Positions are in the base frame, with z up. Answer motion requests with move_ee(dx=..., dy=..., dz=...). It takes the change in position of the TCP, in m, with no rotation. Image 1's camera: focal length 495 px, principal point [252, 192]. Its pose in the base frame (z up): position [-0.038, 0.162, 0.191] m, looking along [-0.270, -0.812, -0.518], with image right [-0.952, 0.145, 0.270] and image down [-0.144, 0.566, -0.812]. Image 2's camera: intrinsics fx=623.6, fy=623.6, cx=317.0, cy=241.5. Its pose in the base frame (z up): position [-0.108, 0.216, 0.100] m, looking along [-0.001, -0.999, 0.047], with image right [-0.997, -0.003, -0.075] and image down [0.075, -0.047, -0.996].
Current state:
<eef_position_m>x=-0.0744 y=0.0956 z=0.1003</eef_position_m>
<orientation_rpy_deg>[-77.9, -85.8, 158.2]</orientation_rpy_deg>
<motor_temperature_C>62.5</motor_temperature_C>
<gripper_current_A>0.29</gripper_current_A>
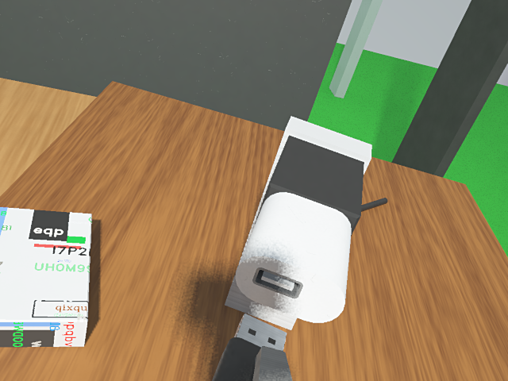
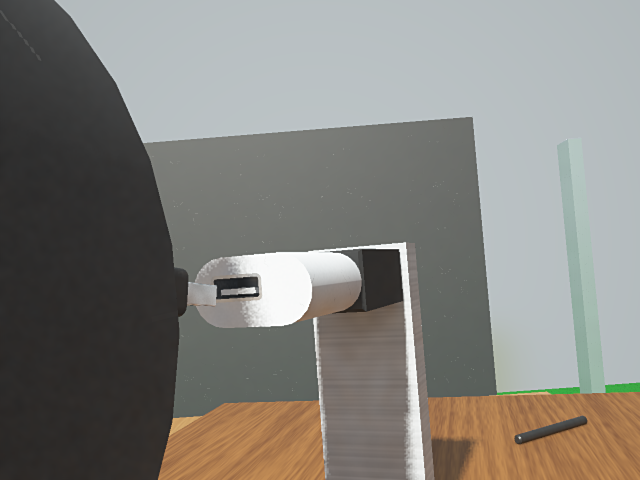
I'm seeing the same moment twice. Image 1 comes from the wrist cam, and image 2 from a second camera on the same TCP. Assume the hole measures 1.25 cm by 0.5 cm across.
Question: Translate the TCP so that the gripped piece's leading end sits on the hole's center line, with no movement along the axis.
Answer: move_ee(dx=-0.0004, dy=0.0002, dz=0.0006)
